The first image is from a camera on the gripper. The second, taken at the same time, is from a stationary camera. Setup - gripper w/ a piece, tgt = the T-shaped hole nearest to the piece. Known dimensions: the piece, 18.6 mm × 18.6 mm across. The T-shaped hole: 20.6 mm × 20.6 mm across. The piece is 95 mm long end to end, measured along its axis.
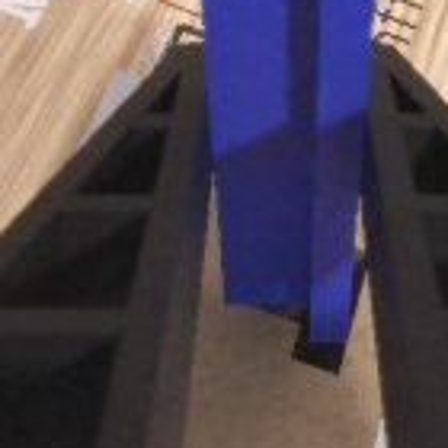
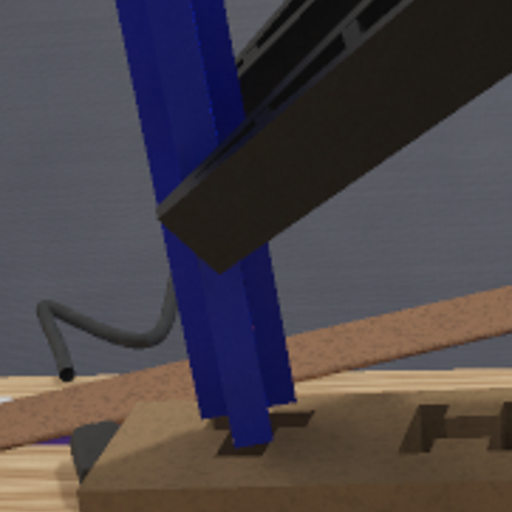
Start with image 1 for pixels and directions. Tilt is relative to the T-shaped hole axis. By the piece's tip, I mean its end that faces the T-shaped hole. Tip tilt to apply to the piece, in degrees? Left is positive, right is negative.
+8°
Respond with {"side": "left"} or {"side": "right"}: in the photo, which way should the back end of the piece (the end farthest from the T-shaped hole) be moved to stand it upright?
{"side": "right"}
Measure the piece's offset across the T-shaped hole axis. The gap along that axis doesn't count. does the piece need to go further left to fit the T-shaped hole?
no
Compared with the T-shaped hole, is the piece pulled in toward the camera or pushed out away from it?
Pulled in
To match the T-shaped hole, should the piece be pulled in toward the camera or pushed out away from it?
Pushed out
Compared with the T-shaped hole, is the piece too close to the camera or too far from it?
Too close
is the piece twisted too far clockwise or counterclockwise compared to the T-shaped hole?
counterclockwise
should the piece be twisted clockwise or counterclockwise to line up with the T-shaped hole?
clockwise
